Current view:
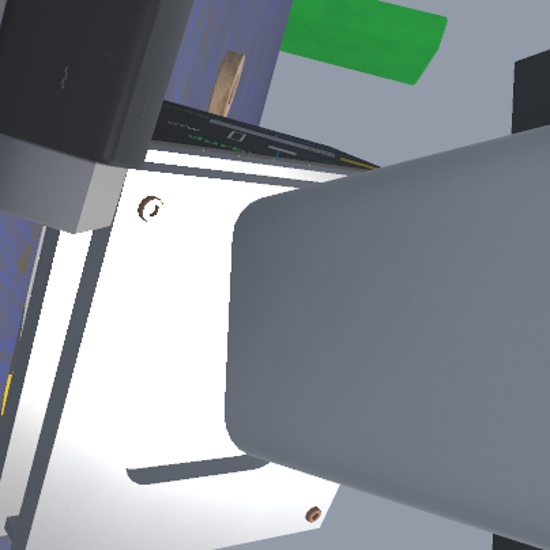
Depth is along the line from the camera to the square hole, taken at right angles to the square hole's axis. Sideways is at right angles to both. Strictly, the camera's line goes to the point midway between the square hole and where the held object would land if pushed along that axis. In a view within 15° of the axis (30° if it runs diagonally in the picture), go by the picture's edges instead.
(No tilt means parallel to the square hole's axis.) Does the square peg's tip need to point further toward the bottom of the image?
No
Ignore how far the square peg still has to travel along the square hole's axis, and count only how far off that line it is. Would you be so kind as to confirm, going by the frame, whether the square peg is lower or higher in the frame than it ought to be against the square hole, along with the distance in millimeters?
Higher, 18.5 mm
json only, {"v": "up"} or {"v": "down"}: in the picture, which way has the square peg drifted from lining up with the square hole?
{"v": "up"}
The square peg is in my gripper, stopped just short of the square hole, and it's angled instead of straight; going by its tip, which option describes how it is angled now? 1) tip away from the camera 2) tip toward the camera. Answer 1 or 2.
1
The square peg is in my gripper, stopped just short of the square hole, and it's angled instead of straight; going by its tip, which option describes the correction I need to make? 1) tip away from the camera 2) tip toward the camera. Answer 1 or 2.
2
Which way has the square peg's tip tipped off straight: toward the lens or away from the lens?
Away from the lens, by 23°.
